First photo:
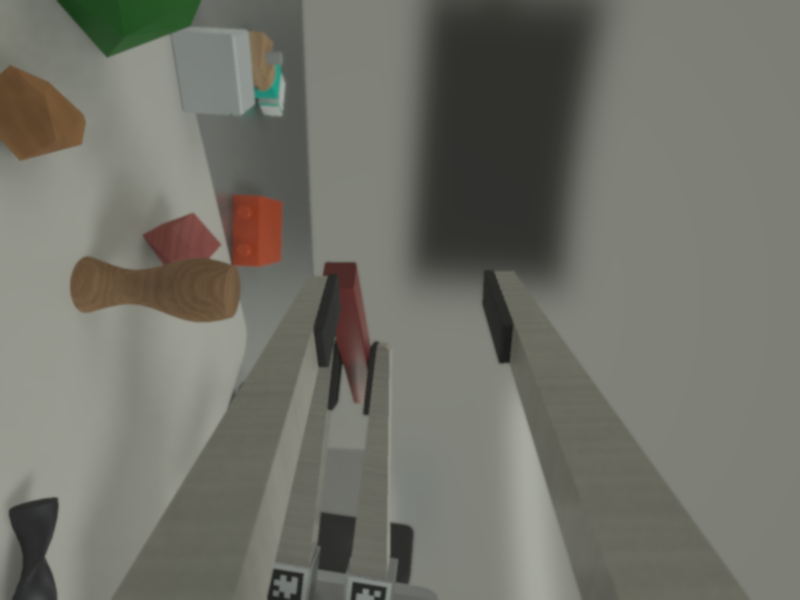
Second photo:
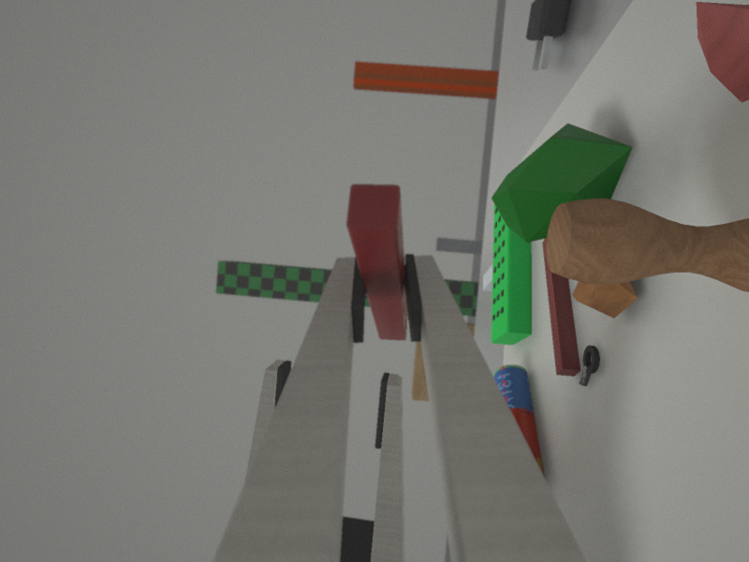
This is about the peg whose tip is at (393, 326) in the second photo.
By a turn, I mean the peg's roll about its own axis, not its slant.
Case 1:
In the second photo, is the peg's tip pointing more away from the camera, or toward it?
Away

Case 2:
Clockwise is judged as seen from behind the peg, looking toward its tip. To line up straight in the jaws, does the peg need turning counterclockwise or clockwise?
Counterclockwise

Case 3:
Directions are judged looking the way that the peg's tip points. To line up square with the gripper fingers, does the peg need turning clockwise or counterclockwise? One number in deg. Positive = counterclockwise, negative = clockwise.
5.5
